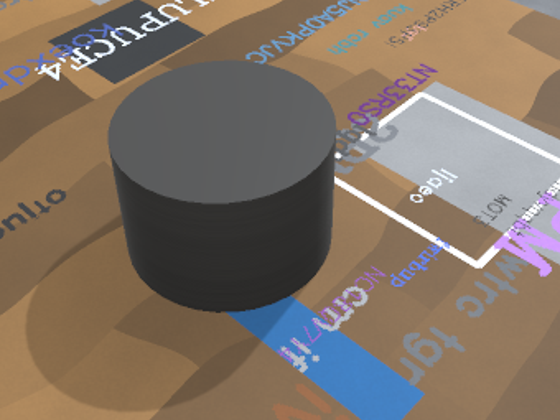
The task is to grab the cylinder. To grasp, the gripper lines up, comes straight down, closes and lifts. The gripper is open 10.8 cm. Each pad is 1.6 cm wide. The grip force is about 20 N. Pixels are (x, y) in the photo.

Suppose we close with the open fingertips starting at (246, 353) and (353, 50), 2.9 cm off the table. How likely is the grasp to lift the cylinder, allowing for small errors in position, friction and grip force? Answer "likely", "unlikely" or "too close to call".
too close to call
